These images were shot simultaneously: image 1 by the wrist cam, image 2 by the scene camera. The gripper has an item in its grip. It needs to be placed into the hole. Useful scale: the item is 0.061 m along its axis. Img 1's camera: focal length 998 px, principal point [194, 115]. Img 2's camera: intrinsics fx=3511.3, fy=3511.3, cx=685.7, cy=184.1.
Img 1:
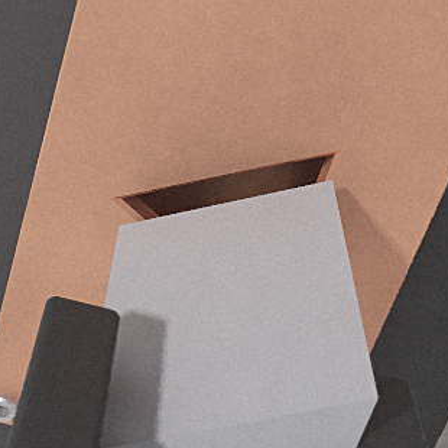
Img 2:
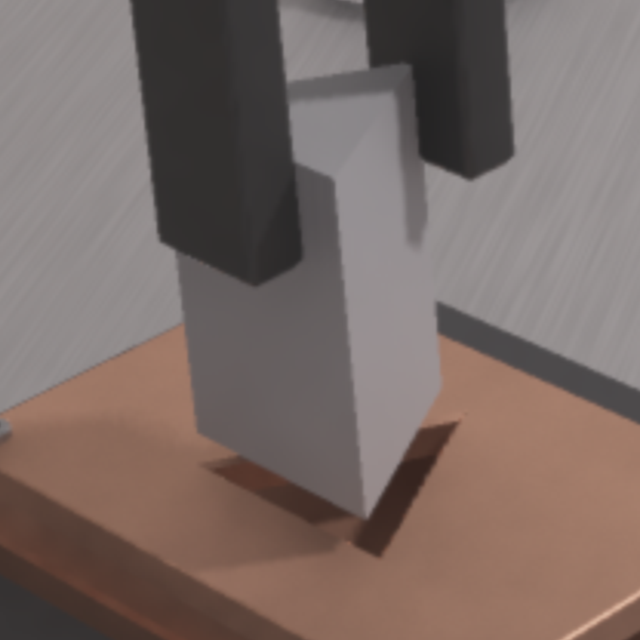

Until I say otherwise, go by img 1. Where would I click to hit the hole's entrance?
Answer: [241, 231]

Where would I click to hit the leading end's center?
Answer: [239, 255]

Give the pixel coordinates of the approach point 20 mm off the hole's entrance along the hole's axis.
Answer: [243, 291]

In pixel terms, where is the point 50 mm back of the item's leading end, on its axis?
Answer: [244, 436]

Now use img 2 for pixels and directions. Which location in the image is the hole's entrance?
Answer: [348, 476]

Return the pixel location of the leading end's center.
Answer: [335, 445]

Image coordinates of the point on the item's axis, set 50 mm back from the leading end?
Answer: [308, 175]

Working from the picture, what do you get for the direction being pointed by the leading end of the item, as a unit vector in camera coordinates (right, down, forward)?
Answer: [0.04, 0.89, 0.46]

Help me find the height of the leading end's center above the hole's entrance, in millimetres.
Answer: 5.2 mm

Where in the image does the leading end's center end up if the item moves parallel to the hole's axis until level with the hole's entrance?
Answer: [338, 472]

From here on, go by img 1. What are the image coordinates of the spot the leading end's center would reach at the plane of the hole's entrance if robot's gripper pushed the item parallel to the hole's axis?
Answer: [238, 241]

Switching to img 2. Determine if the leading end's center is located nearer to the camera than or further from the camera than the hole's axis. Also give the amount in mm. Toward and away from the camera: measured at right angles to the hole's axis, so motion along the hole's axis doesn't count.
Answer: Further, 1.7 mm

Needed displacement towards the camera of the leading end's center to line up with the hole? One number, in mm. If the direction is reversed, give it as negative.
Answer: 1.7

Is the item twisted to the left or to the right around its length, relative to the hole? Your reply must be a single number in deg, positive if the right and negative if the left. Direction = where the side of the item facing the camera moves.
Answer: 1

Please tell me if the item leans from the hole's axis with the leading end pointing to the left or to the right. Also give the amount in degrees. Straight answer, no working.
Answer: Left, 1°

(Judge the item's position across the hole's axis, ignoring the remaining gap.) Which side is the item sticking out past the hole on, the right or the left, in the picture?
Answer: left

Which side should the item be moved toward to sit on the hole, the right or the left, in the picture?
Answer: right

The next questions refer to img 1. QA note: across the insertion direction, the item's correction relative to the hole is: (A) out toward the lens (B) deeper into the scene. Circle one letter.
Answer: A

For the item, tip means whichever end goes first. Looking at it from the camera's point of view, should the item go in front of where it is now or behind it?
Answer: front

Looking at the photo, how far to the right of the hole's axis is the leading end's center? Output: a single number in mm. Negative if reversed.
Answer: -0.6

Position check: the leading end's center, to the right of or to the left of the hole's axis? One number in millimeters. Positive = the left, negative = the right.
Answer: 0.6
